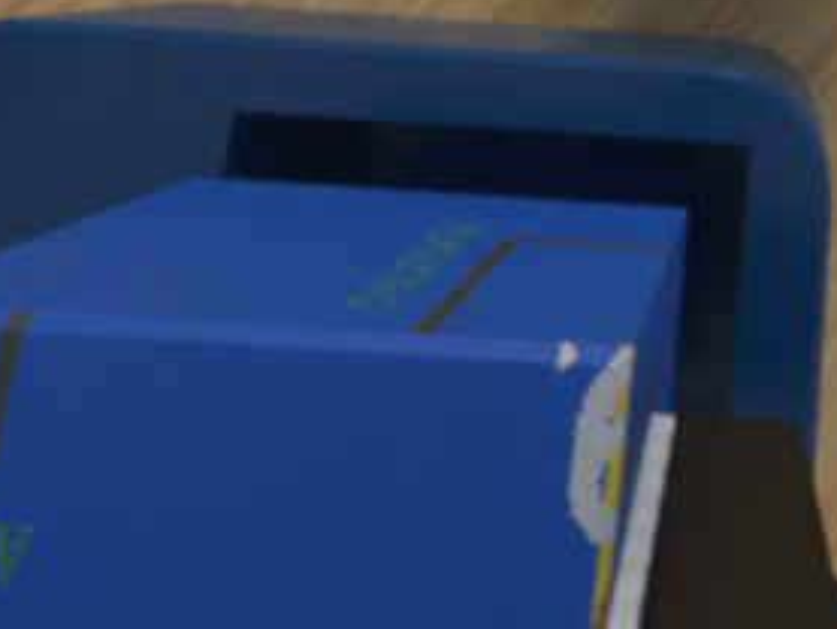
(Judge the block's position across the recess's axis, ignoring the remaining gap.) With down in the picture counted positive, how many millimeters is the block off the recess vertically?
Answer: 1.1 mm
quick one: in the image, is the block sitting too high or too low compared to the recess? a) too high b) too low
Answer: b
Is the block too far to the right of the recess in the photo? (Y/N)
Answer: N
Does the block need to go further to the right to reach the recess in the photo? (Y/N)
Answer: Y
